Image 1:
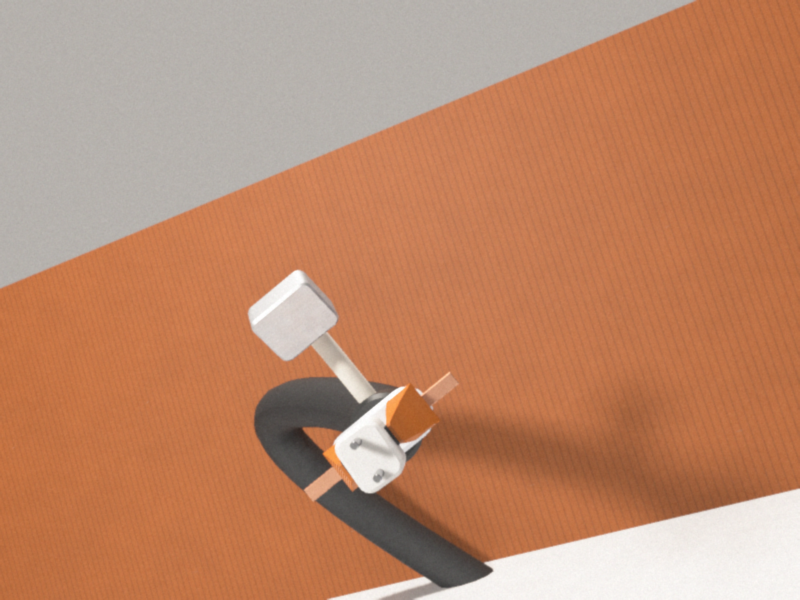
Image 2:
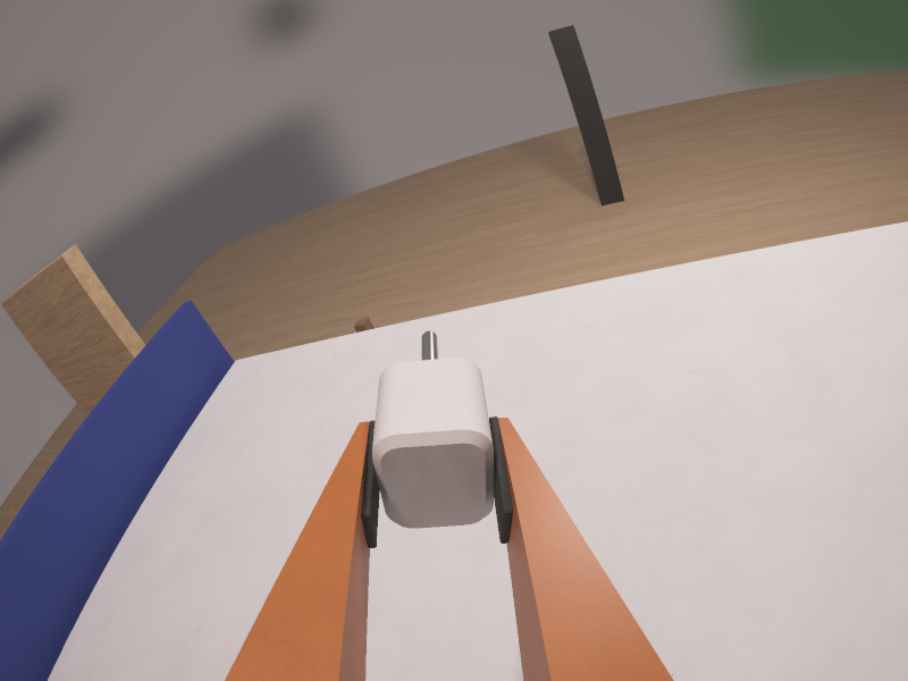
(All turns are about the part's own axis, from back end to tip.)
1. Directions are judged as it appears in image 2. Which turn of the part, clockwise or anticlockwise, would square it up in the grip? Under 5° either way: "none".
none
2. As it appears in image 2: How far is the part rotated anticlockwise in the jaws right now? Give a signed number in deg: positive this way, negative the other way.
3
